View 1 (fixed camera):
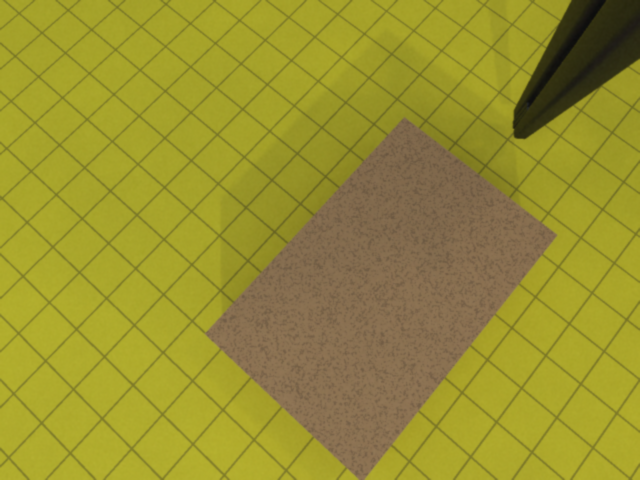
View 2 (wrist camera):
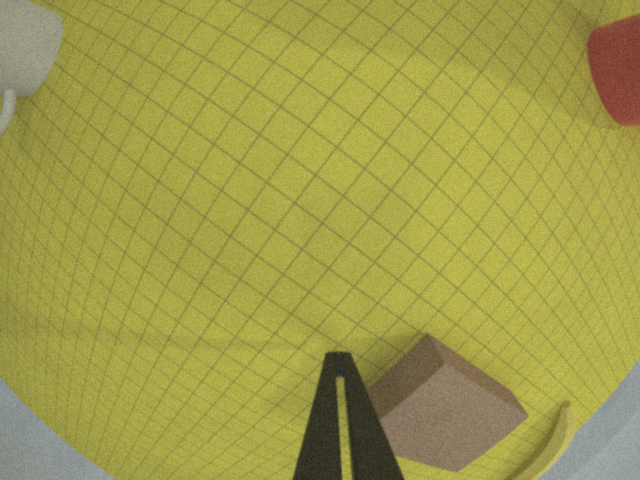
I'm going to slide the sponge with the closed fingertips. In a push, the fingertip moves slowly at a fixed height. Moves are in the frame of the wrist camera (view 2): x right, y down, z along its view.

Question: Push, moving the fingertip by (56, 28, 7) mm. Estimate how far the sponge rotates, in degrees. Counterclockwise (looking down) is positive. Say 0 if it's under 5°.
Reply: -10

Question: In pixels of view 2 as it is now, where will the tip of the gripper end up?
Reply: (429, 387)

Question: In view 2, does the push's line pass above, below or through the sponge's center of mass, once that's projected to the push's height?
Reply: Above it

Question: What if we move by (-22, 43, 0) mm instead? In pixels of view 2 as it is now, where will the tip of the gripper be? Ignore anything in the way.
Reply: (298, 421)

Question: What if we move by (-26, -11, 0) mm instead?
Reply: (287, 334)

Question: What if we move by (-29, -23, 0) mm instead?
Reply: (281, 312)

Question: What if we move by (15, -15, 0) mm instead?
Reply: (368, 326)

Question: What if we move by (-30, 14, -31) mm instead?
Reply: (272, 407)
